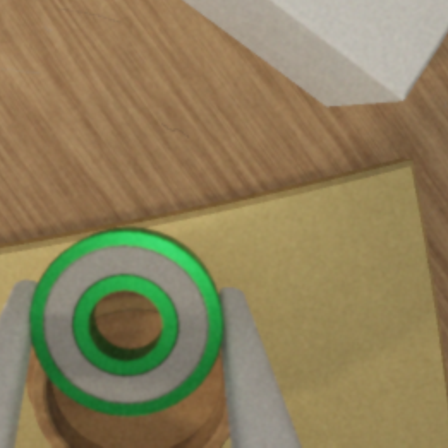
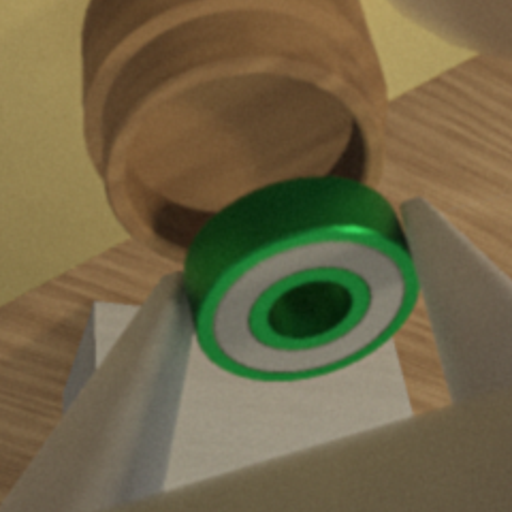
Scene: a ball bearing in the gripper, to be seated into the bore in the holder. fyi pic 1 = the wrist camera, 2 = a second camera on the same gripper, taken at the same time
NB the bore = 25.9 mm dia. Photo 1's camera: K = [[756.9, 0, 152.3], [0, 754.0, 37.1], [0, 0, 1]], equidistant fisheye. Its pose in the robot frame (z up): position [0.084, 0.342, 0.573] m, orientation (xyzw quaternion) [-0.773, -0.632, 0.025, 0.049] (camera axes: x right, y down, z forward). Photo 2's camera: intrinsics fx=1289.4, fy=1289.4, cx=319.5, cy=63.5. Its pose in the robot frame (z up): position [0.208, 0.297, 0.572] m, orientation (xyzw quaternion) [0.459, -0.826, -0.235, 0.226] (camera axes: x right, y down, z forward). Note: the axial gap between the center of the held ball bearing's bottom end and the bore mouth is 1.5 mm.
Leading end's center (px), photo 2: [293, 256]
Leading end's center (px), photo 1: [129, 315]
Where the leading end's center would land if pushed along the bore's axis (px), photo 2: [291, 247]
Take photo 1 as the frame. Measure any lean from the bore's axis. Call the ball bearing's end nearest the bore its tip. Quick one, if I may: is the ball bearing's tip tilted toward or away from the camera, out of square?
Away
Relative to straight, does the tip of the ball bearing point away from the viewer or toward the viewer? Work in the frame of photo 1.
away
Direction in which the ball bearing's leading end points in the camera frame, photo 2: [-0.25, -0.63, 0.74]
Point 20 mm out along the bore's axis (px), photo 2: [271, 313]
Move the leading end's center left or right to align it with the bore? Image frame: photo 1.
Right
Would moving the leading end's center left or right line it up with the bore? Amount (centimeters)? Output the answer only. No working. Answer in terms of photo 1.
Right, 0.10 cm
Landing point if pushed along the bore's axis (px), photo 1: [129, 312]
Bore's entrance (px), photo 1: [136, 396]
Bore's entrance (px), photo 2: [247, 172]
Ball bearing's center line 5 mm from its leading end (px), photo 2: [304, 290]
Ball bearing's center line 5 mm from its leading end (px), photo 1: [126, 322]
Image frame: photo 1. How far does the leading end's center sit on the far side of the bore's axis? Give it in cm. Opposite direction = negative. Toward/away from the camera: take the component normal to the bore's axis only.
-1.27
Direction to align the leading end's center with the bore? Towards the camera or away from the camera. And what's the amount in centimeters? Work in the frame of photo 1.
Away, 1.27 cm
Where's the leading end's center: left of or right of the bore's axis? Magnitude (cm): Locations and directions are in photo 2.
Right, 0.33 cm
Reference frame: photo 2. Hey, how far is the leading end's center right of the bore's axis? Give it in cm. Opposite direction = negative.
0.33
